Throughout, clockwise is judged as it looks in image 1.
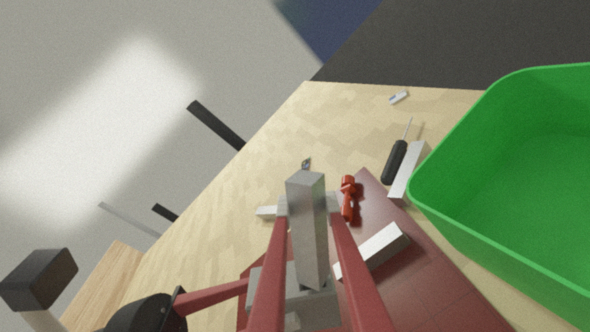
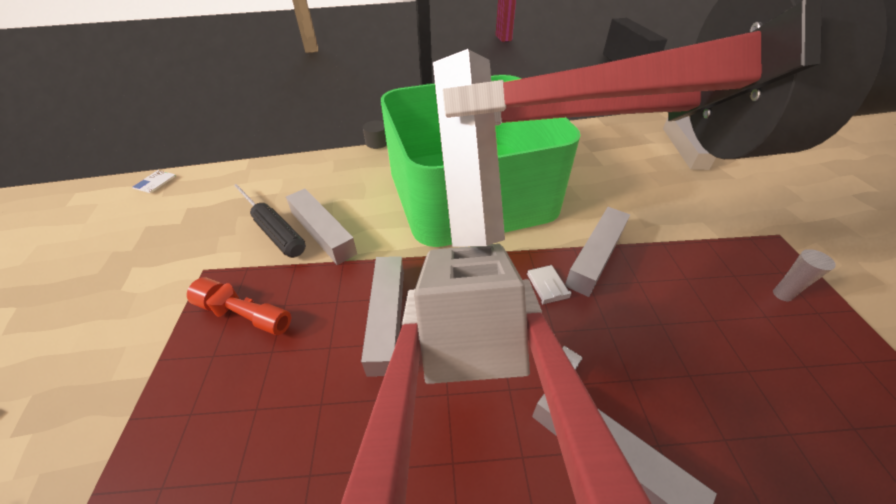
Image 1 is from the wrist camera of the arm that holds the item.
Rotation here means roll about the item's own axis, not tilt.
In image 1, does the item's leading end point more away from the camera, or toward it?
away
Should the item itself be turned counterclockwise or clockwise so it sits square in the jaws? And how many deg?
counterclockwise, 30.7°
